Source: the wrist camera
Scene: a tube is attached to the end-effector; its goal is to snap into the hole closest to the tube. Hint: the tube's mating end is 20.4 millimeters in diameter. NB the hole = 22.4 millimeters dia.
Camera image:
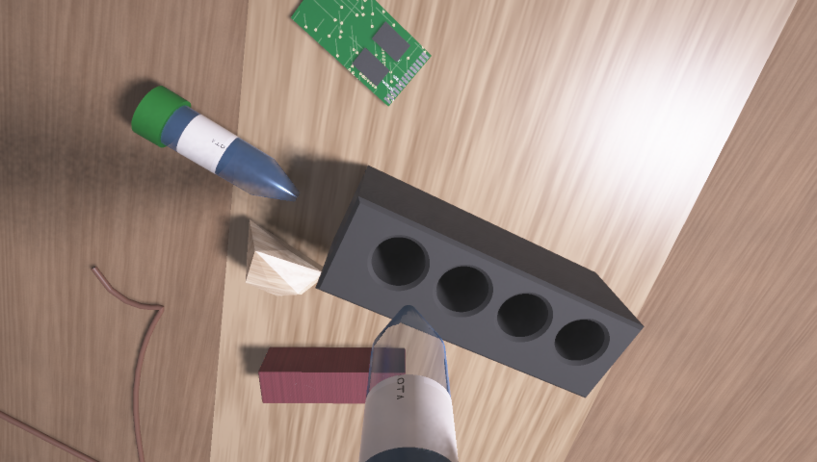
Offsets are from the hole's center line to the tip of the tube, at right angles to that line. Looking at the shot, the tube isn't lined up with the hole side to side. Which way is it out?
Right
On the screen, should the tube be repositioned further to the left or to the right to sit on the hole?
It should be repositioned further to the left.
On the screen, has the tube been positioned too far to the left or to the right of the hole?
It has been positioned too far to the right.
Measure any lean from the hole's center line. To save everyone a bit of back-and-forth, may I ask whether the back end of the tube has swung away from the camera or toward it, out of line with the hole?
Away
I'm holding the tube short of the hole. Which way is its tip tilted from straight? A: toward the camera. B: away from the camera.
A
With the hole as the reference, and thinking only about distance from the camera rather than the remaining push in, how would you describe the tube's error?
Closer to the camera than the target
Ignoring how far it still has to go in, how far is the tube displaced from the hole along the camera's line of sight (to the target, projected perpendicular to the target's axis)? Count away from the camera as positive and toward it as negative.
-5.1 mm
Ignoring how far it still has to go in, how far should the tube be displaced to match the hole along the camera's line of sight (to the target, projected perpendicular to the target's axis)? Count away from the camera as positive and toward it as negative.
+5.1 mm
